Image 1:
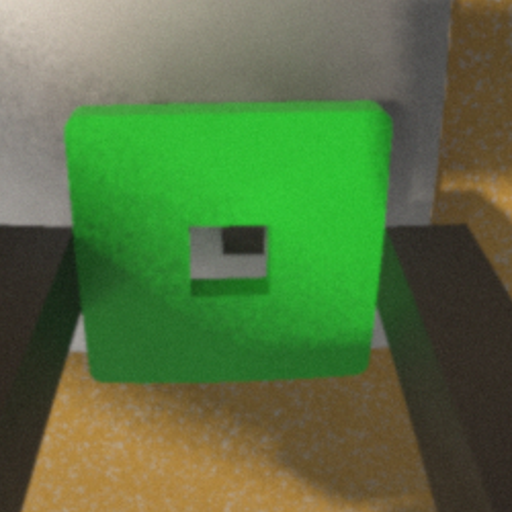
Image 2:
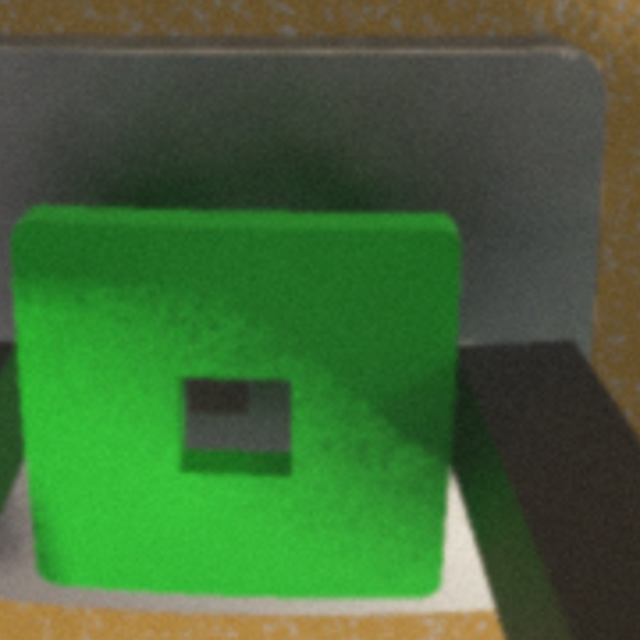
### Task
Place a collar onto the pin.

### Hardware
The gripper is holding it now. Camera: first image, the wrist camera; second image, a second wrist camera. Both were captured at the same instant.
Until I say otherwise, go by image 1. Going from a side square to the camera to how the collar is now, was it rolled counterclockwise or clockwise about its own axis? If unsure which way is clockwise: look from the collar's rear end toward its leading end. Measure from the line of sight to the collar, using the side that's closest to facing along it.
clockwise
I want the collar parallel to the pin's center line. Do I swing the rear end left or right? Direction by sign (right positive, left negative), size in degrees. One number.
-1.6
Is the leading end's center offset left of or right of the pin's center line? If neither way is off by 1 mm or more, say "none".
left
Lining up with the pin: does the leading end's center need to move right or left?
right
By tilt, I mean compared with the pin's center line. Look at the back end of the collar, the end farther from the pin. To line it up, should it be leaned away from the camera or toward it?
Away
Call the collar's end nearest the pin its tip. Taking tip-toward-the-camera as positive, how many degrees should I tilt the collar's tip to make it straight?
1.5 degrees
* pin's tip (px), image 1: (243, 236)
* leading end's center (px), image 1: (228, 244)
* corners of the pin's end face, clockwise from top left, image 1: (221, 218), (264, 217), (263, 254), (222, 255)
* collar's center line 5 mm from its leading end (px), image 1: (230, 260)
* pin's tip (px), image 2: (218, 387)
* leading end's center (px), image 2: (238, 404)
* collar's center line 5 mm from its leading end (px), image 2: (235, 425)
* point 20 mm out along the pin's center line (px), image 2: (205, 471)
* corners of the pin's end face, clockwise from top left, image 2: (187, 359), (248, 360), (248, 414), (189, 412)
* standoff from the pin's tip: 3 mm
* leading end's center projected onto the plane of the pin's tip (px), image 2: (239, 391)
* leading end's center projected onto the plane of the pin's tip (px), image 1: (228, 234)
